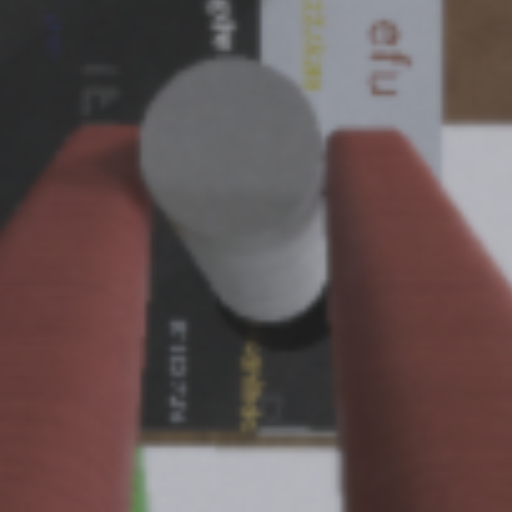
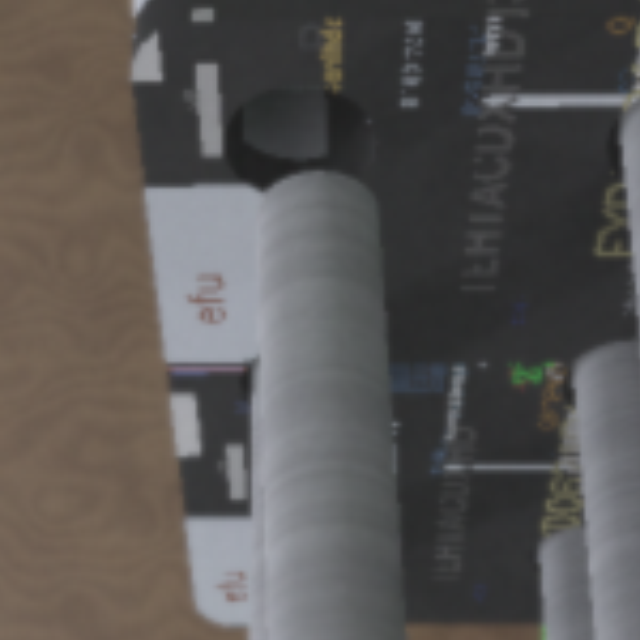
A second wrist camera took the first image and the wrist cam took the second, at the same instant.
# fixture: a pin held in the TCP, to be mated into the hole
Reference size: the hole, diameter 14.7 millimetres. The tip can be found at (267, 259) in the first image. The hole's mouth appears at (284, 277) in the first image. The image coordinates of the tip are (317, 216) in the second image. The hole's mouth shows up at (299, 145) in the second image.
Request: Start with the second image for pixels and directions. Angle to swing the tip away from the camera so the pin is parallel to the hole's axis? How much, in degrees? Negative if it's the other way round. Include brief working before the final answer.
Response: If it were straight, the pin would be seen about 47° from end-on
It's seen about 47° from end-on
Its tail end leans 47 - 47 = 0°
=> 0
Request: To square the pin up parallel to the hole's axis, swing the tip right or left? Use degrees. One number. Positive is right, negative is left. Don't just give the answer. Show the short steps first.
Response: Tip at (317, 216)
30 mm back along its center line: (329, 481)
If it were straight, that would be at (319, 482)
The difference has a component of 10.4 px right
At about 11.42 px/mm, that's 10.4 / 11.42 = 0.9 mm
Its tail end leans asin(0.9 / 30) = 2° that way, so its tip points left
=> 2
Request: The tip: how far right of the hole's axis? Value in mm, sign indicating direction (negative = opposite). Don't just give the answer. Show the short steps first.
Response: Tip at (317, 216), hole at (299, 145)
Gap along the axis ≈ 8.1 mm
Pushed straight in, it lands at (316, 151)
Its miss has a component of 16.5 px right
Scale that way ≈ 10.41 px/mm
Offset = 16.5 / 10.41 = 1.6 mm
=> 1.6
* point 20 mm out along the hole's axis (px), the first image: (284, 255)
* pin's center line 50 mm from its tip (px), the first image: (243, 187)
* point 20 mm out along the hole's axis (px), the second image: (300, 311)
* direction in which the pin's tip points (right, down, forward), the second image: [-0.03, -0.91, 0.42]
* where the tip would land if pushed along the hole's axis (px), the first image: (268, 268)
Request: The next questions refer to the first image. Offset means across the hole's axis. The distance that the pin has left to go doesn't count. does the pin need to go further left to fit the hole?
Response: no
